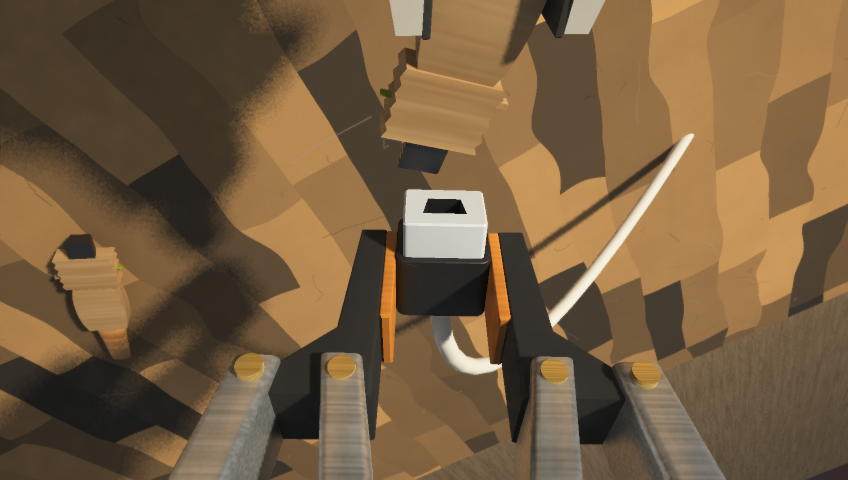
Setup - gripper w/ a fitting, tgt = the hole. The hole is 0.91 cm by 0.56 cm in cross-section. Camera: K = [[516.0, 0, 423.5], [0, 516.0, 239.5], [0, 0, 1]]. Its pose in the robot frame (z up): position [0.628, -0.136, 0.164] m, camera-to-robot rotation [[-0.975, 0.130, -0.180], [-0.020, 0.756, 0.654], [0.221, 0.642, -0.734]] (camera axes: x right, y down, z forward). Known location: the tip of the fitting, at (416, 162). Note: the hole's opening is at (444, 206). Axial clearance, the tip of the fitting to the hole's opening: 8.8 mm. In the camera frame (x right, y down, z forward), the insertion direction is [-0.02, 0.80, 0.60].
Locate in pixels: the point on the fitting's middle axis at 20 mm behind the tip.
(450, 79)
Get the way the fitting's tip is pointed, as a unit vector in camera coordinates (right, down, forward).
[-0.30, 0.61, 0.73]
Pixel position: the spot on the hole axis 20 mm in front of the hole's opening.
(449, 115)
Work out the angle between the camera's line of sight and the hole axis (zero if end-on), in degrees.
57.2
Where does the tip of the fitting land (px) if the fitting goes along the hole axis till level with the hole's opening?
(415, 199)
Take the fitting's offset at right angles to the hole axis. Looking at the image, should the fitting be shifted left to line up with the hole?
No
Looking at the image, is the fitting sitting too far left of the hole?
Yes
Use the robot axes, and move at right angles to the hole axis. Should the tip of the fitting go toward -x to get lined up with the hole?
yes
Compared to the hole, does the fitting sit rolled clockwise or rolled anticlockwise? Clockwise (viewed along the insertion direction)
anticlockwise
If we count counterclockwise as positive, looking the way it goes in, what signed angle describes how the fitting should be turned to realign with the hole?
-7.4°
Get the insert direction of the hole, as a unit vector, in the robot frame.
[0.02, 1.00, 0.07]
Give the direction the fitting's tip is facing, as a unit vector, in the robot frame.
[0.24, 0.95, -0.21]
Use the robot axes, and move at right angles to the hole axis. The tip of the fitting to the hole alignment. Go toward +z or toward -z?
+z
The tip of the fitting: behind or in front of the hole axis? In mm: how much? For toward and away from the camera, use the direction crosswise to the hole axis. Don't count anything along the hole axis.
2.3 mm behind
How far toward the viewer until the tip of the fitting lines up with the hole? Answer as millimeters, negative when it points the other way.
+2.3
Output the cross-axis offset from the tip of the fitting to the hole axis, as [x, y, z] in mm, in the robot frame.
[-5.3, -0.2, 3.7]
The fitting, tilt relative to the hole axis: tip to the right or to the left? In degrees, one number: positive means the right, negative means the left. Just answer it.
-16.8
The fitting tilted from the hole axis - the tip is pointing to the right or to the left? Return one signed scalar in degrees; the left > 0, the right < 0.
+16.8
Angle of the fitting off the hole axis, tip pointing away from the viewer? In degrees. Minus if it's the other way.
+12.9
